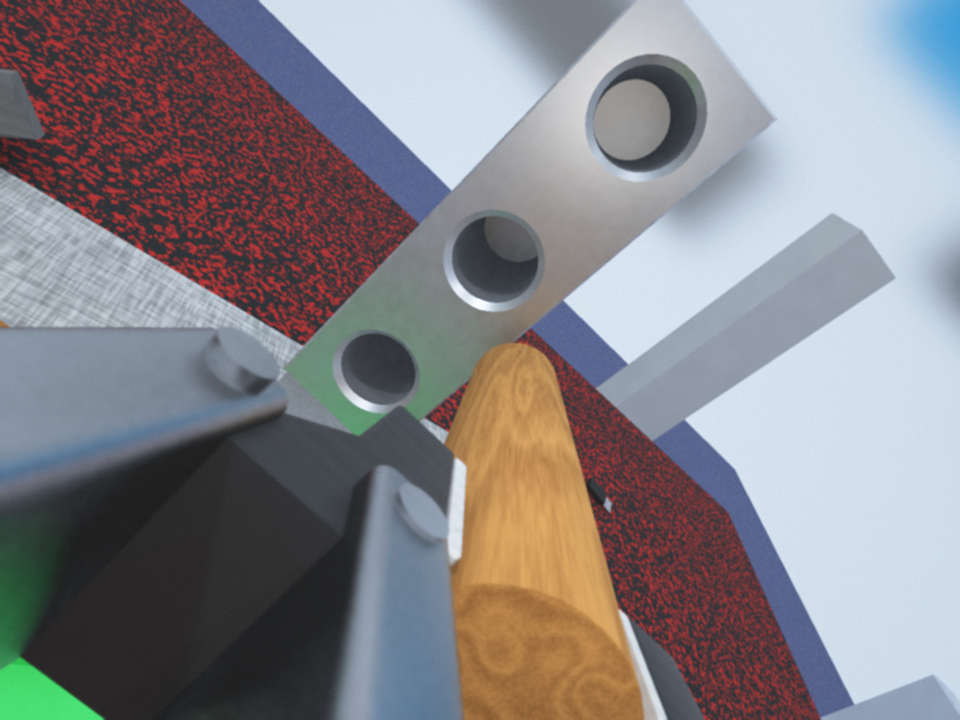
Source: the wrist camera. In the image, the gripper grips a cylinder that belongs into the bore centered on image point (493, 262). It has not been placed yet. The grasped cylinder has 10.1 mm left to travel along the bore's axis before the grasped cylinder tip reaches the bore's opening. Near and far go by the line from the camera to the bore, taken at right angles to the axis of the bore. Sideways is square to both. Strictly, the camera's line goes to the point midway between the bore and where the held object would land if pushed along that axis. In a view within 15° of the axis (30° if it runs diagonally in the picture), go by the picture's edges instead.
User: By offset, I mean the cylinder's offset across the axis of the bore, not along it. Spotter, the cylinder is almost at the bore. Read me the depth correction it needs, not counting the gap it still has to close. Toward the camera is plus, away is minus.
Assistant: +27.5 mm

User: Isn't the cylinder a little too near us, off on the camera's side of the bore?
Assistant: No

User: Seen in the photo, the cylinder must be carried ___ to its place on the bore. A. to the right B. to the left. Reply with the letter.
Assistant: B

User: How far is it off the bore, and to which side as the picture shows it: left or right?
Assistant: 19.5 mm to the right

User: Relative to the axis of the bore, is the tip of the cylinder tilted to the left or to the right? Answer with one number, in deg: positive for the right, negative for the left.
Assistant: -1

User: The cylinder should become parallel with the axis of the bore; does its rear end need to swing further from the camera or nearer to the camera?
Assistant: further

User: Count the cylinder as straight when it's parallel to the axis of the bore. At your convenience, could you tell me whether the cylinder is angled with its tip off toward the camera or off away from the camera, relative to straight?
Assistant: Away

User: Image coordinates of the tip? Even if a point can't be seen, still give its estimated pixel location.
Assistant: [513, 385]

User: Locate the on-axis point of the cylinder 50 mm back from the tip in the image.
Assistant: [510, 443]

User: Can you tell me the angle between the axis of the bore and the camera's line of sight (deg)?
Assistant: 16°

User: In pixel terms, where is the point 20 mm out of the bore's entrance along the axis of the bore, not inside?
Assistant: [480, 280]

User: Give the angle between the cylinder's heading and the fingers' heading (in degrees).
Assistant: 4°
